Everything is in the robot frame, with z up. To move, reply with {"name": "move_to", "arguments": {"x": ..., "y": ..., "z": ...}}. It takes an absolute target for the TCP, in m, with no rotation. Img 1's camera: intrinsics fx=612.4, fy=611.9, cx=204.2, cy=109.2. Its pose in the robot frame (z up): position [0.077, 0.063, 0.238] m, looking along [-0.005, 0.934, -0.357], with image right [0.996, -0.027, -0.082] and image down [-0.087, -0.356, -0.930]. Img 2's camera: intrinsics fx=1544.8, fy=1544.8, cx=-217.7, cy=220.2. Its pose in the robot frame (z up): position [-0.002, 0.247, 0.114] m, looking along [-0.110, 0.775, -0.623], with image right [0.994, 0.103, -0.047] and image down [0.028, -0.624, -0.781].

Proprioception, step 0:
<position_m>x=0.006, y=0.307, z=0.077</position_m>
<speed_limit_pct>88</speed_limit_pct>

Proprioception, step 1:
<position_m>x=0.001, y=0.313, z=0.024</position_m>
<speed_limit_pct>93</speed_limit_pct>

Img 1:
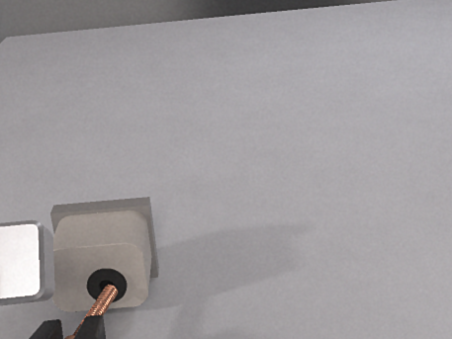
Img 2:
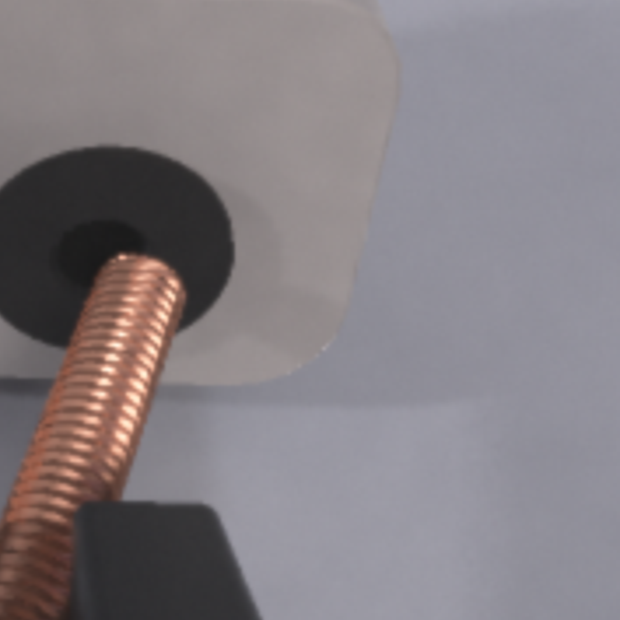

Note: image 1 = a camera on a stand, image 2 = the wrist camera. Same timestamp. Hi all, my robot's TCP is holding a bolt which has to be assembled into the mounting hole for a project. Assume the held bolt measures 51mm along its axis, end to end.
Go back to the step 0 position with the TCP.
{"name": "move_to", "arguments": {"x": 0.006, "y": 0.307, "z": 0.077}}

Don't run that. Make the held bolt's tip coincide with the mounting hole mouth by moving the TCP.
{"name": "move_to", "arguments": {"x": -0.002, "y": 0.317, "z": 0.024}}
